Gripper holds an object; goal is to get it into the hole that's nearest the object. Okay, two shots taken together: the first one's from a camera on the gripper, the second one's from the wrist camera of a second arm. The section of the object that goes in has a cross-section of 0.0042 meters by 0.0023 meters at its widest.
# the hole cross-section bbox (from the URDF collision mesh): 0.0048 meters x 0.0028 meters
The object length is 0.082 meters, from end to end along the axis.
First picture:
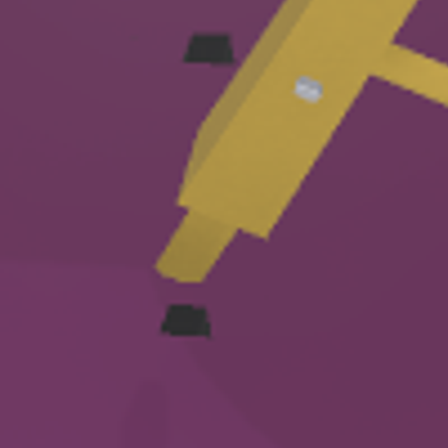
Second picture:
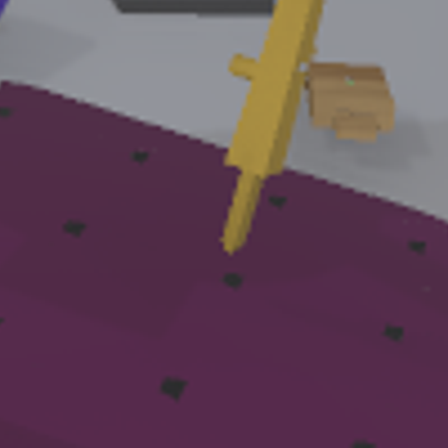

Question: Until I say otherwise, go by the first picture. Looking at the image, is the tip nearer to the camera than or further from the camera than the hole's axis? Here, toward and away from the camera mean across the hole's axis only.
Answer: further

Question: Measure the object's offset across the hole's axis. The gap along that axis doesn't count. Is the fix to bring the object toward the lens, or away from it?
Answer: Toward the lens, 0.8 mm.

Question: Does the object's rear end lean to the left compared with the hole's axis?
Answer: no

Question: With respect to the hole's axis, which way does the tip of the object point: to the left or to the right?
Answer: left
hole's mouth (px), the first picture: (186, 320)
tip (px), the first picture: (174, 272)
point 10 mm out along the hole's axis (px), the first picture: (205, 259)
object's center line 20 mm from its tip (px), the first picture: (268, 129)
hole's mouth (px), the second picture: (232, 279)
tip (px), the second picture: (230, 250)
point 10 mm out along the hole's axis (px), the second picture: (248, 221)
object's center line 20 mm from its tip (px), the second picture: (267, 120)
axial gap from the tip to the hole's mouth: 5.7 mm
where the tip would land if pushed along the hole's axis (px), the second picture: (221, 283)
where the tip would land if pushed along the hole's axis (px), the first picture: (165, 305)

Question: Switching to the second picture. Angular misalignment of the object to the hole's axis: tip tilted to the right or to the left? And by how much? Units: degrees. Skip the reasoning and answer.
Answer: 1 degree left

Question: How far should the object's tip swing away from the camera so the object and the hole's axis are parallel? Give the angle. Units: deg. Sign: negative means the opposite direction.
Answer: +11
